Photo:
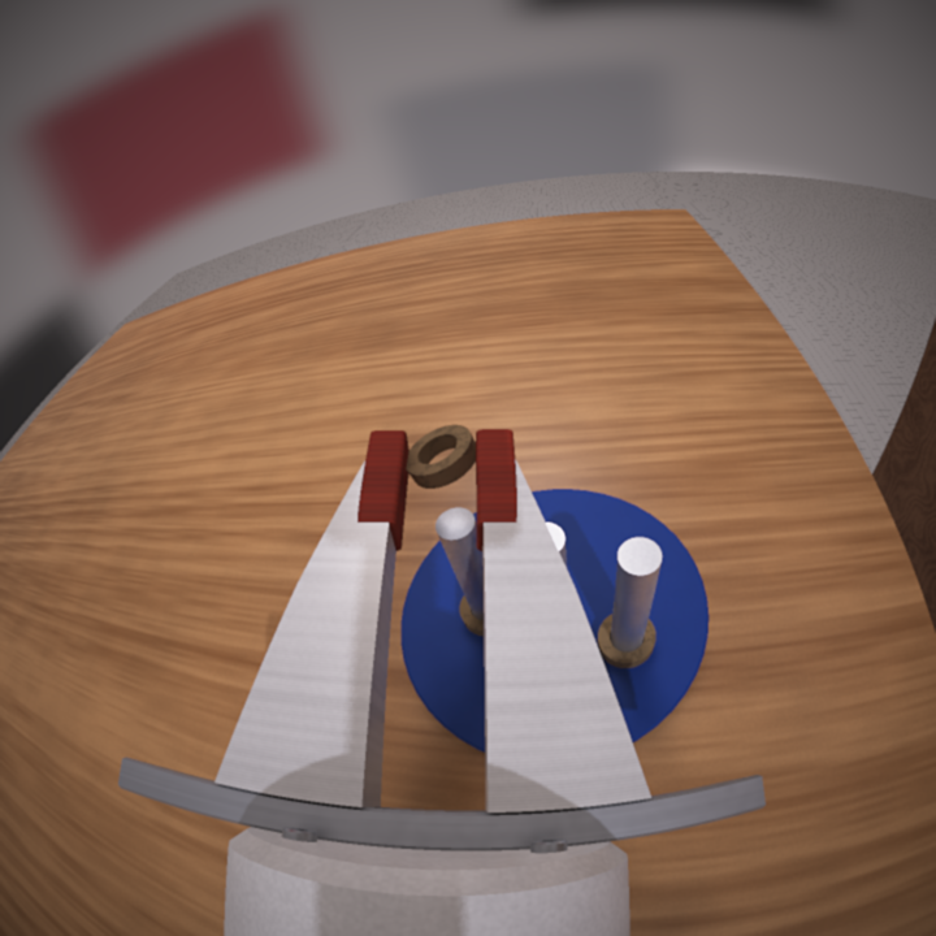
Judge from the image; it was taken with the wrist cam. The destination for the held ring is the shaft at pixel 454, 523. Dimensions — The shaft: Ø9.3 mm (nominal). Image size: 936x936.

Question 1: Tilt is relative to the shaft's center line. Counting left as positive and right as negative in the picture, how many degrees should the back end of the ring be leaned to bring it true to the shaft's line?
-10°
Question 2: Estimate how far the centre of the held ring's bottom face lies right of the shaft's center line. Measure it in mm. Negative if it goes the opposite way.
2.7
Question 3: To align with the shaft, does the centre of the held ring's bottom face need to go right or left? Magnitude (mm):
2.7 mm left
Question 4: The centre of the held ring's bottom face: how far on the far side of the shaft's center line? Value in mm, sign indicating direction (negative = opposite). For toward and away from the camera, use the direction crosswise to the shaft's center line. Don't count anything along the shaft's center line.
8.4
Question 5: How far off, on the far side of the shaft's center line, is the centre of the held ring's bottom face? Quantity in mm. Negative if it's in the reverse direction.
8.4
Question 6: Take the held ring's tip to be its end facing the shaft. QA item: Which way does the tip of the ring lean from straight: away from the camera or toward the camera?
The tip leans 9° toward the camera.
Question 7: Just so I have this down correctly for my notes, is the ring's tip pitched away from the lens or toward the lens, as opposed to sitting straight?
Toward
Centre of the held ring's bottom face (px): [445, 463]
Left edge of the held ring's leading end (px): [414, 480]
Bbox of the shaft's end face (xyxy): [435, 507, 474, 539]
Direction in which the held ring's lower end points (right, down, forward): [0.41, 0.71, 0.58]
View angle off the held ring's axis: 57°
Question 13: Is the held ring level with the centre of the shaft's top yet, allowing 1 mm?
No
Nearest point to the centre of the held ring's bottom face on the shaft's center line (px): [443, 492]
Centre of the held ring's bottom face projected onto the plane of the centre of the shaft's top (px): [456, 494]
